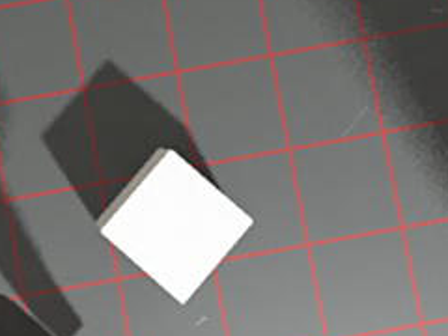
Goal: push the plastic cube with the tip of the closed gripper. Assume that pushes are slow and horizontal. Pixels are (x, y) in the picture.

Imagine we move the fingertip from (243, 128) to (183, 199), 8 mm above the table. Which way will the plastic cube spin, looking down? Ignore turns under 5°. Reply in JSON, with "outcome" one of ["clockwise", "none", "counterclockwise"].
{"outcome": "none"}
